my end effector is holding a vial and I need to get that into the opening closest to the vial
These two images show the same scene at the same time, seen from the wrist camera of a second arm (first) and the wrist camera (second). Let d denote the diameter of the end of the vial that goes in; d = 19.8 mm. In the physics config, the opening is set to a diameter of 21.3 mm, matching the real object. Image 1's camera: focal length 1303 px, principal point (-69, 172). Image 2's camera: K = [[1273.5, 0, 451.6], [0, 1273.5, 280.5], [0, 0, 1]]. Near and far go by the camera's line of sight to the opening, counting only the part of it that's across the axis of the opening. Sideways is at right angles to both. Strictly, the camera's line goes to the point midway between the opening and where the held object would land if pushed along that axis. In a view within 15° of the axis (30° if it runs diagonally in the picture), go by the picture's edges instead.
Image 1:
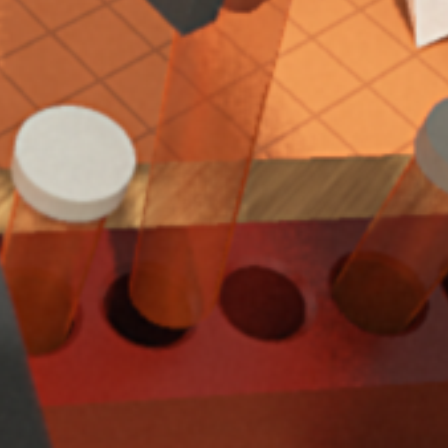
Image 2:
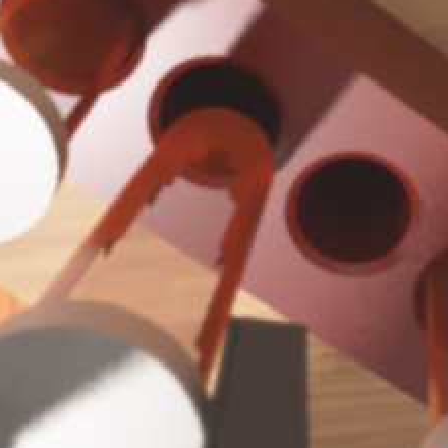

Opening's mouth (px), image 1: (149, 304)
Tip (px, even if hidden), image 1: (172, 295)
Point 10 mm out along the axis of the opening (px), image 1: (158, 282)
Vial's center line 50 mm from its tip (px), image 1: (204, 142)
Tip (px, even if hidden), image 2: (217, 164)
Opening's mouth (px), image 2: (218, 124)
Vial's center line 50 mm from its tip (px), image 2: (171, 252)
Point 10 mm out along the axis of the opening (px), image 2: (210, 145)
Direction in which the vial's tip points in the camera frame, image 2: [-0.05, -0.32, 0.95]
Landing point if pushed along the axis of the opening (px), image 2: (223, 146)
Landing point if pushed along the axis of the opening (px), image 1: (163, 314)

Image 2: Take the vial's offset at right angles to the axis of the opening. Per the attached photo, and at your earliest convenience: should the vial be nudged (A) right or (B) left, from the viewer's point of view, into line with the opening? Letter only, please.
B

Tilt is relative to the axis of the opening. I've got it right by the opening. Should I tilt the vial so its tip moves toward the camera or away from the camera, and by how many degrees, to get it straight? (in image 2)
Tip toward the camera, 8°

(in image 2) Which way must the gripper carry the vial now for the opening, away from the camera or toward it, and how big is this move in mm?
Toward the camera, 3.6 mm.

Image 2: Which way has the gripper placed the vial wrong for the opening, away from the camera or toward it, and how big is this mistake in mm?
Away from the camera, 3.6 mm.

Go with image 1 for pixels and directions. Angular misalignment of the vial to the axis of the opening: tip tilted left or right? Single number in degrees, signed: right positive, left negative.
7

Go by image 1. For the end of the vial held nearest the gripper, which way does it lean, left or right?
left
